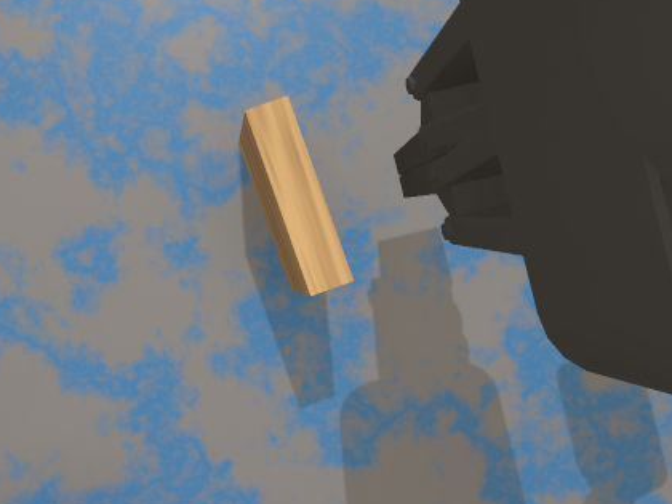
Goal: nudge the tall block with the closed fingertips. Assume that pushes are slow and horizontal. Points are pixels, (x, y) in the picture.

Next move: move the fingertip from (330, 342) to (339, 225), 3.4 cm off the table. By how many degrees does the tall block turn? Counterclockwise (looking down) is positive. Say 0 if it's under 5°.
15
